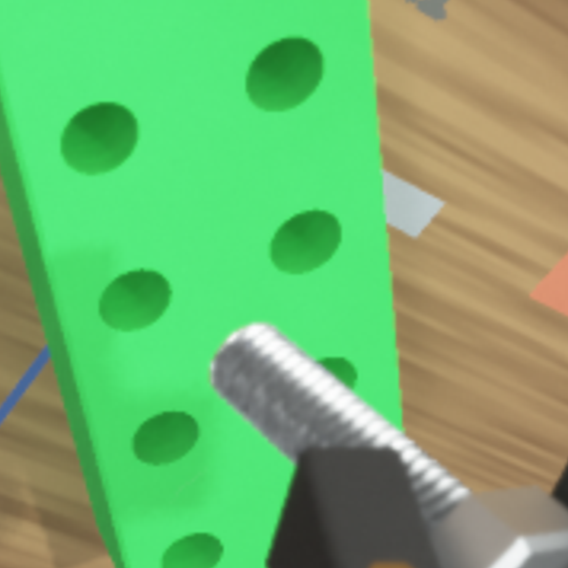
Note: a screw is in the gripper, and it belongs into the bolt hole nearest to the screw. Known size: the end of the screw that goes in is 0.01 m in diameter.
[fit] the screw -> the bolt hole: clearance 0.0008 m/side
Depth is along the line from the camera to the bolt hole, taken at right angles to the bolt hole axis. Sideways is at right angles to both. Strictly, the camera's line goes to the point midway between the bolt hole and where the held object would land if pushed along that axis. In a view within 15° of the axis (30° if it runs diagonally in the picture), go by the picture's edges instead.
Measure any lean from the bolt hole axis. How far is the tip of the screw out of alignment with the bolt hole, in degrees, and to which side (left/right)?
12.7 degrees, left
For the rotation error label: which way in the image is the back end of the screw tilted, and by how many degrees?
Right, 12.7°
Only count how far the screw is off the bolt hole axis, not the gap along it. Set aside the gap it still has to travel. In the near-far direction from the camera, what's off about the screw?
It's too far from the camera.
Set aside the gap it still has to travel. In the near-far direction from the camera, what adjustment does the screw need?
Move it nearer the camera.
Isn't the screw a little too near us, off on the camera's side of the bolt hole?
No
